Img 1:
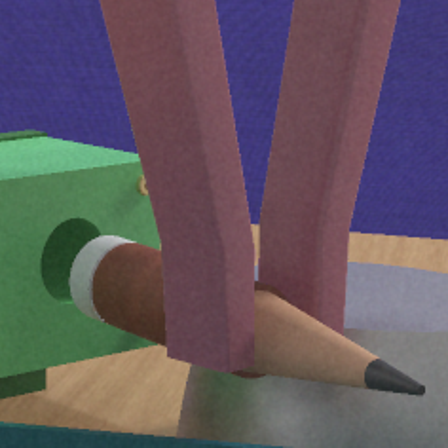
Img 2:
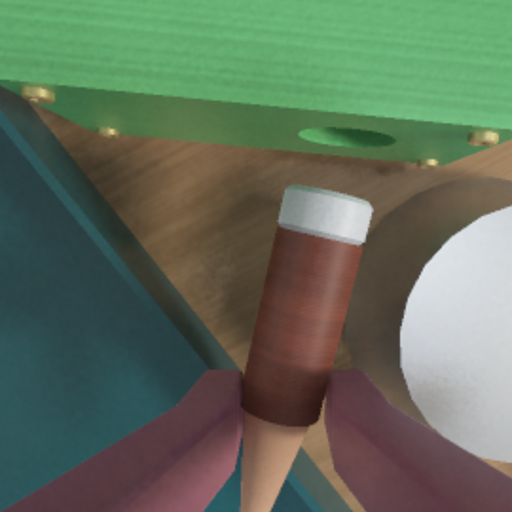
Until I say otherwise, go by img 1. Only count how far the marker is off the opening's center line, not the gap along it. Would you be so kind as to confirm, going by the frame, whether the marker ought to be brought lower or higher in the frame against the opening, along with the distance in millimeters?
Higher, 1.6 mm
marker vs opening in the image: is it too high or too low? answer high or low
low
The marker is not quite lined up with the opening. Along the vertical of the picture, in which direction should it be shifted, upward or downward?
Upward
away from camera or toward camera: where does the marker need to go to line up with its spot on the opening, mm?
away from camera, 1.6 mm
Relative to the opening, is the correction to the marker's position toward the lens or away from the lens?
Away from the lens
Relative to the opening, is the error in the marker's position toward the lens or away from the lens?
Toward the lens
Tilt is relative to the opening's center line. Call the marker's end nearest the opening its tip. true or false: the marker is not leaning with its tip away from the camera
false
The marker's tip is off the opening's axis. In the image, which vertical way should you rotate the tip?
Down
